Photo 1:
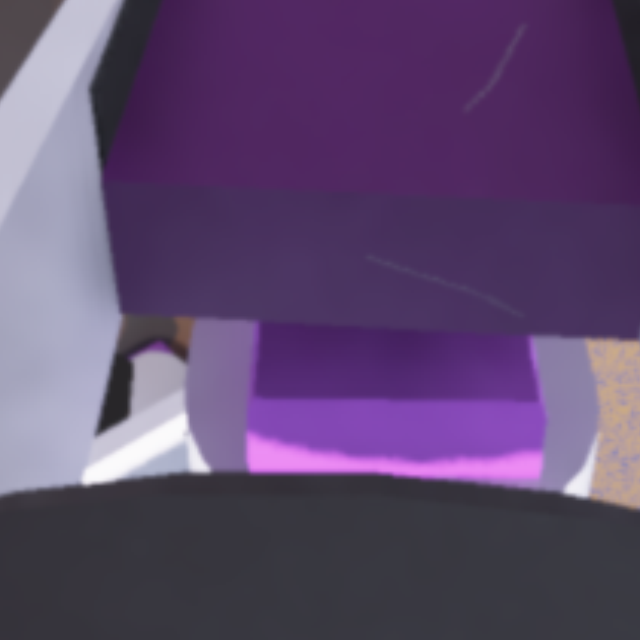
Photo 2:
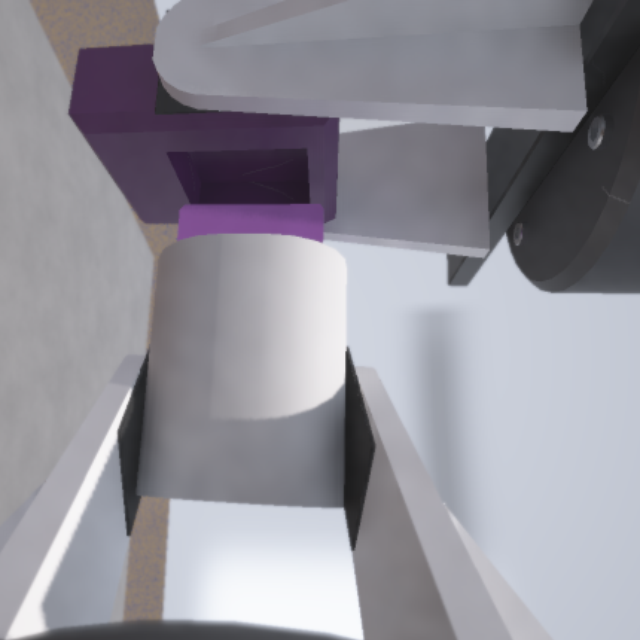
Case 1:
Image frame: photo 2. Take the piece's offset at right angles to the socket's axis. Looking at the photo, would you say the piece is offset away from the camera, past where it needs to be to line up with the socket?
No
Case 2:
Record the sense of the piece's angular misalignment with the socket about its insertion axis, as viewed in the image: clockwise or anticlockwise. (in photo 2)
clockwise
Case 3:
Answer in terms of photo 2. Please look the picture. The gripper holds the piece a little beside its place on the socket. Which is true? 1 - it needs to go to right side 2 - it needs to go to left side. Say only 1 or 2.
2
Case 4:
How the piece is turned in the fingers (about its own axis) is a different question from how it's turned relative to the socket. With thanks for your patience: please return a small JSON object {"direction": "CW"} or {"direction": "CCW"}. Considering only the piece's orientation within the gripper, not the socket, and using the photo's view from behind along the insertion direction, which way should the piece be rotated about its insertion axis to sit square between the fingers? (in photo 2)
{"direction": "CW"}
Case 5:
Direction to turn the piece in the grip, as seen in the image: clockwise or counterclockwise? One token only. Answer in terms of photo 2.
clockwise
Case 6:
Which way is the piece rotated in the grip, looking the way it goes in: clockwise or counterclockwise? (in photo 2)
counterclockwise
